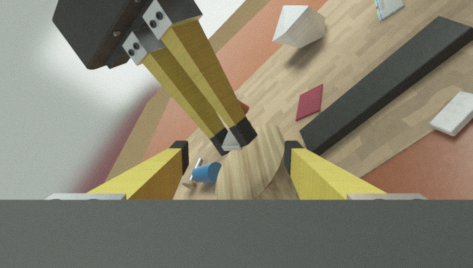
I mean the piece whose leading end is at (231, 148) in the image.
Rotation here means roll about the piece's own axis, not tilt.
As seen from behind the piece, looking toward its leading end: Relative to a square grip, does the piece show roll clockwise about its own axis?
no
